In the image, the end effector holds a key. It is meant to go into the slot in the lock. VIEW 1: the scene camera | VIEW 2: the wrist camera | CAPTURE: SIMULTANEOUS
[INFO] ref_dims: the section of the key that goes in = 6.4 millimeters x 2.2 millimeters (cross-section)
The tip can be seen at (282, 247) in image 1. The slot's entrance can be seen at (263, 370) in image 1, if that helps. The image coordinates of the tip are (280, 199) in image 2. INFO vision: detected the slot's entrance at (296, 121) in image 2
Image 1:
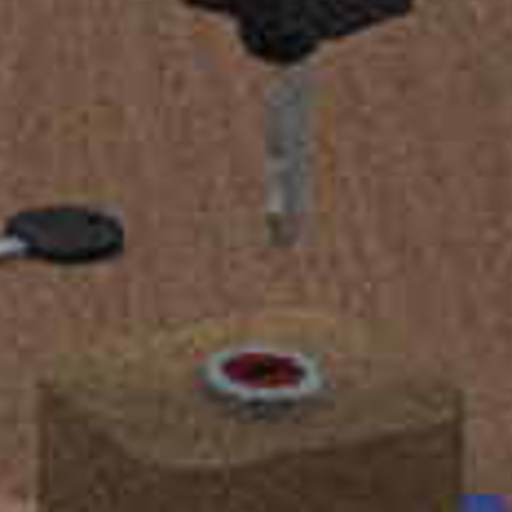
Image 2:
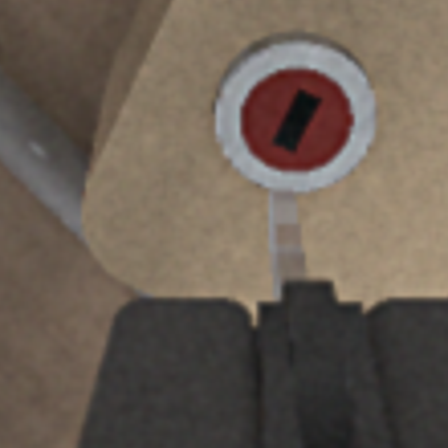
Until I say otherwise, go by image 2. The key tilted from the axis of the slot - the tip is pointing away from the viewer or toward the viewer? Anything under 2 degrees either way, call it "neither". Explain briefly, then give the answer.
Tip at (280, 199)
30 mm back along its center line: (299, 372)
If it were straight, that would be at (297, 364)
The difference has a component of 8.0 px away from the viewer
At about 11.25 px/mm, that's 8.0 / 11.25 = 0.7 mm
Its rear end leans asin(0.7 / 30) = 1° that way, so its tip points toward the viewer
Answer: neither

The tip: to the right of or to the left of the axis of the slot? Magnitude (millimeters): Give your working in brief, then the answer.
Tip at (280, 199), slot at (296, 121)
Gap along the axis ≈ 19.3 mm
Pushed straight in, it lands at (272, 125)
Its miss has a component of 24.6 px to the left
Scale that way ≈ 9.28 px/mm
Offset = 24.6 / 9.28 = 2.7 mm
Answer: 2.7 mm left

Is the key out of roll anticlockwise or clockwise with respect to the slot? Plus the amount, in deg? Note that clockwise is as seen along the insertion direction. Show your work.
Across its tip, its midline runs from (268, 199) to (291, 199)
Matched to the slot, that would run from (269, 194) to (290, 203)
So it's rolled about 25° anticlockwise
Answer: 25 degrees anticlockwise
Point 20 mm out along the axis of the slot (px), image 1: (265, 239)
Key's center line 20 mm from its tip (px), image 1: (285, 113)
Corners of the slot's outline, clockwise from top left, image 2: (298, 87), (323, 98), (294, 153), (270, 143)
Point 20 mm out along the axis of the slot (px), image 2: (308, 197)
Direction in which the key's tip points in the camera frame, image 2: [0.00, -0.46, 0.89]
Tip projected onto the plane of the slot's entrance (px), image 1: (279, 374)

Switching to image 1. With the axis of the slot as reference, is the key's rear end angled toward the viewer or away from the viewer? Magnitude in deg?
1 degree away

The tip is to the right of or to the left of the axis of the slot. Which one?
Right

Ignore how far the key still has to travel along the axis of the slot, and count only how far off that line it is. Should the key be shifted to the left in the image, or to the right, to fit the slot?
It should be shifted to the left.
